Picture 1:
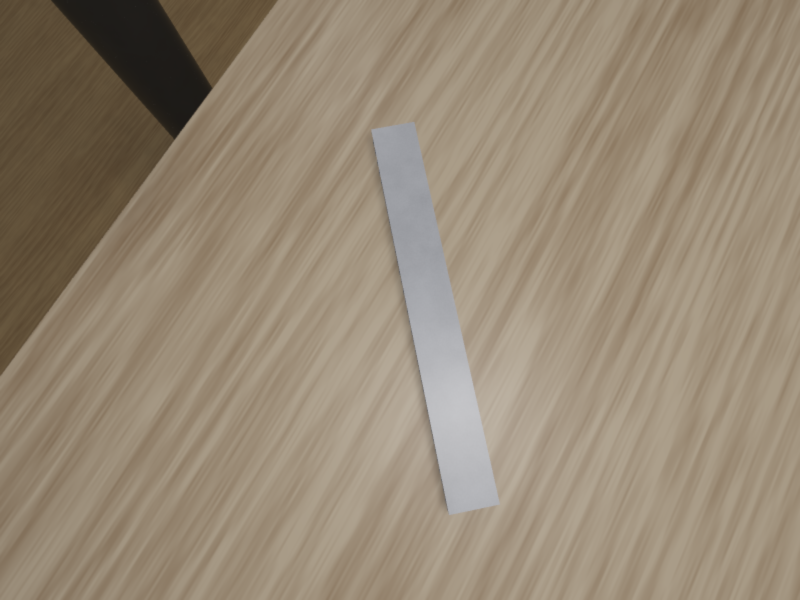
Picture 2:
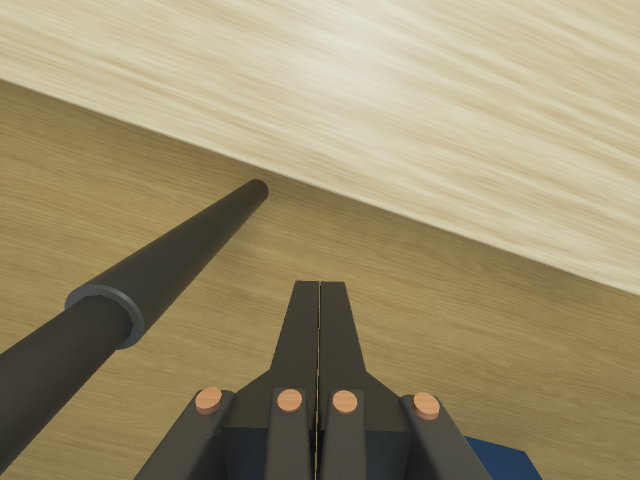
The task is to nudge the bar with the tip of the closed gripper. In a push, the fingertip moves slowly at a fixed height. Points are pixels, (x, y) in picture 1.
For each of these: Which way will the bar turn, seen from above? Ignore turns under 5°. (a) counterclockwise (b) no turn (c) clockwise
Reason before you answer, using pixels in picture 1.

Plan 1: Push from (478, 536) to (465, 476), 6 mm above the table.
Center of mass: (429, 302)
The line of the push goes through the center of mass.
That leaves almost no lever to turn it.
Answer: b
